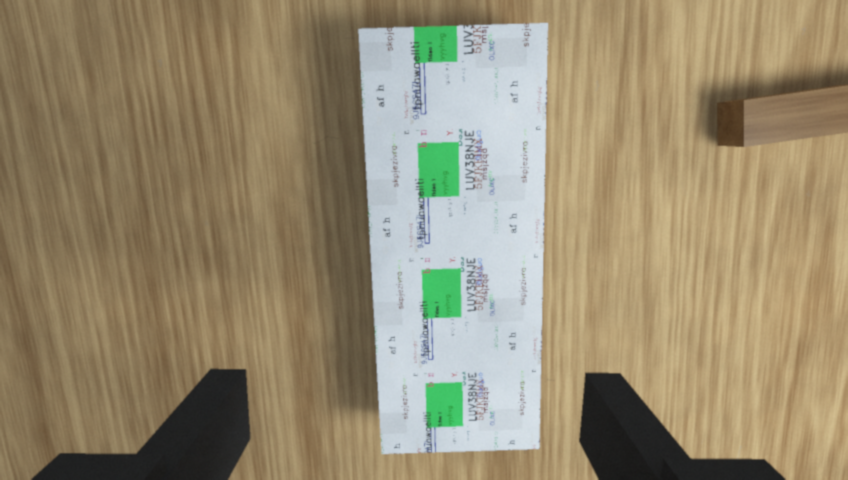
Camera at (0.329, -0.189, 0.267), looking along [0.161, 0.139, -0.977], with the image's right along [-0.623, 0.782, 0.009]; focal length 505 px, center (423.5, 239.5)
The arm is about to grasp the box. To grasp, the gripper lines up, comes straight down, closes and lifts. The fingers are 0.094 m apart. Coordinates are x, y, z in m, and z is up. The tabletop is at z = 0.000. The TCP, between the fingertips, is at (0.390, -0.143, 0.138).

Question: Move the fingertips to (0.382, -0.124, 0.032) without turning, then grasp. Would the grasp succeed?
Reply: Yes.

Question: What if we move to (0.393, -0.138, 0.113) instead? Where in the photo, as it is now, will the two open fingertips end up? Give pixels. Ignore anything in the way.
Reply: (280, 379) and (561, 382)

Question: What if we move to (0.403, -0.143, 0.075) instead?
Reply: (280, 346) and (510, 348)
